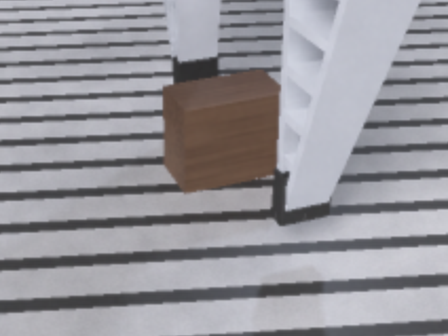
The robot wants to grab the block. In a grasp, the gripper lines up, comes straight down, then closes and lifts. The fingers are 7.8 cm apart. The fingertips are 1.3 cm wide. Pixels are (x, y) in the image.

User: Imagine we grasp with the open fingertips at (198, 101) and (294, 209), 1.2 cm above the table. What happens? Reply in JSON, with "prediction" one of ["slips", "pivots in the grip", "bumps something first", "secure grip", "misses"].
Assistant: {"prediction": "secure grip"}
